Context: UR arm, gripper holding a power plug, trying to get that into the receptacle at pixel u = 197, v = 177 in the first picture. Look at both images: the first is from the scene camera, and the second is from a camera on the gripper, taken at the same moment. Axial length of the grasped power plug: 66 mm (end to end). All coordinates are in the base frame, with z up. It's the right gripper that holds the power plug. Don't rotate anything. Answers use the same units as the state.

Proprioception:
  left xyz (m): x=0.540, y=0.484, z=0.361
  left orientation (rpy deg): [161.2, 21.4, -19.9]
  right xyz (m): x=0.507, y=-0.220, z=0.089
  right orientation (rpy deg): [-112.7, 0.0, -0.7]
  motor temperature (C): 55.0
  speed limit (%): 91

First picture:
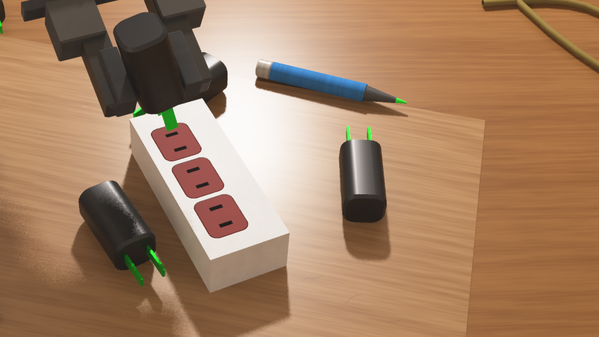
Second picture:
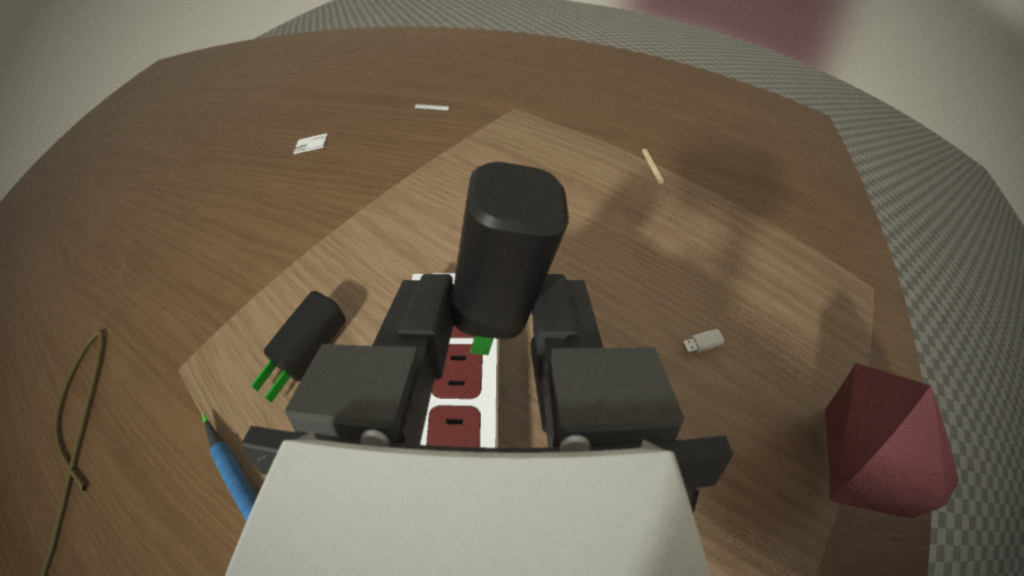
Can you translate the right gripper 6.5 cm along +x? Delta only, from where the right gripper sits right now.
x=0.065, y=0.000, z=0.000
